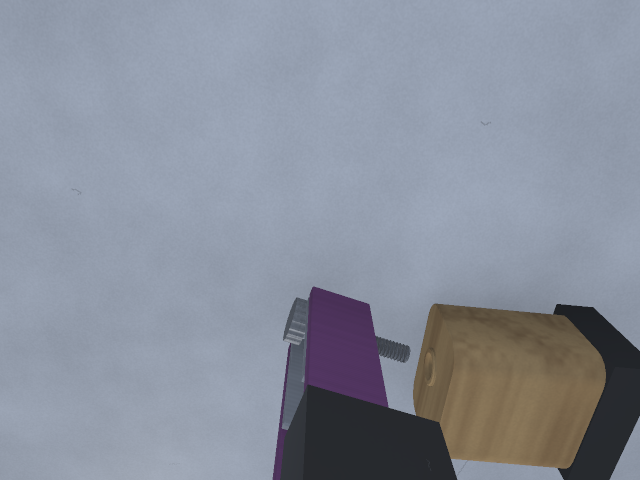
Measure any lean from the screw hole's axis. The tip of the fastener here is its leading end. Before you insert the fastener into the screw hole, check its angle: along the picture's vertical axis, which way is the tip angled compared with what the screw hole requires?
Down
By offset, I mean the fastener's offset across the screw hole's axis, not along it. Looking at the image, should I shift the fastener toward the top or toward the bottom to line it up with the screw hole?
Shift it toward the bottom of the image.
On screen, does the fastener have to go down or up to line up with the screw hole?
Down
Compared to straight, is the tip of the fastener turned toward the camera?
No
